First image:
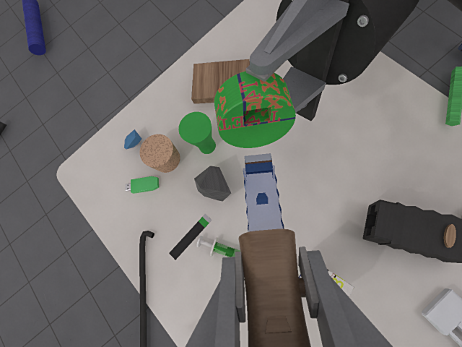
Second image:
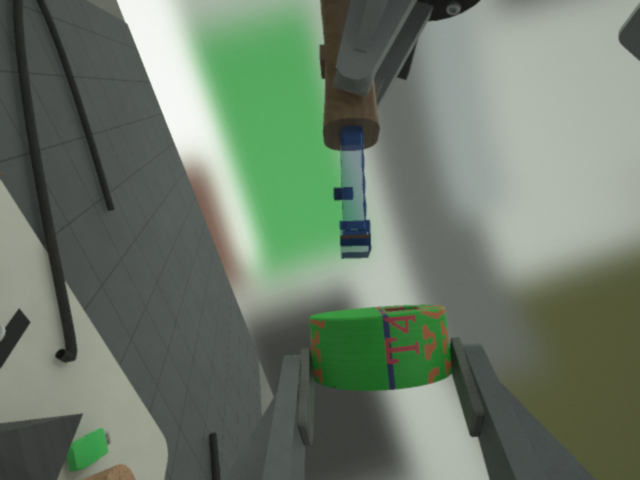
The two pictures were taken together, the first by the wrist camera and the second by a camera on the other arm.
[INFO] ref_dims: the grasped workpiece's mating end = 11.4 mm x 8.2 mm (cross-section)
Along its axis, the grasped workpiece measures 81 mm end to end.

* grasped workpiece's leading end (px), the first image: [257, 159]
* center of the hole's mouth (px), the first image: [257, 115]
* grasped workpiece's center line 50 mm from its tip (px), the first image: [271, 277]
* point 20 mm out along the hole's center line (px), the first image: [266, 154]
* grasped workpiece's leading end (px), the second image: [355, 255]
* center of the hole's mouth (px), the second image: [401, 308]
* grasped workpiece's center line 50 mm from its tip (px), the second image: [349, 92]
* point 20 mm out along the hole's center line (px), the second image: [393, 234]
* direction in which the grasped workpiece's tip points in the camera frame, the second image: [0.02, 0.98, -0.19]
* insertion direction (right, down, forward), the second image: [0.08, 0.99, -0.10]
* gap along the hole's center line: 15.5 mm
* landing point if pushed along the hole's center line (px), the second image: [360, 311]
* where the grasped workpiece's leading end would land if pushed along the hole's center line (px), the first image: [251, 132]
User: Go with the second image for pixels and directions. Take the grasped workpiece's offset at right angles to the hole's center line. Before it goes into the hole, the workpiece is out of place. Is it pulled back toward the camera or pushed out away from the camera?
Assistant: Pushed out
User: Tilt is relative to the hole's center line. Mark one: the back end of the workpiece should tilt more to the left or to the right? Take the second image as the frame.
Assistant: left
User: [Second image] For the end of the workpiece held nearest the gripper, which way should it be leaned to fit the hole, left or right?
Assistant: left
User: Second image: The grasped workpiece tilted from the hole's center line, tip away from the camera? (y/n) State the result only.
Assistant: no
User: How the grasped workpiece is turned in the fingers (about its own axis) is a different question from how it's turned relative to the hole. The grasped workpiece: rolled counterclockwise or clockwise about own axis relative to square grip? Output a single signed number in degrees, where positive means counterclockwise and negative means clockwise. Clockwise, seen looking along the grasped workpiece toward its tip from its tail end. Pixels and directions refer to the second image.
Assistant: 0
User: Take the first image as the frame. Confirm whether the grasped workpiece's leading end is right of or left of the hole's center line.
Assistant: left
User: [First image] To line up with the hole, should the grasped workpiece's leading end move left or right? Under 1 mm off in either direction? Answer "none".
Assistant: right
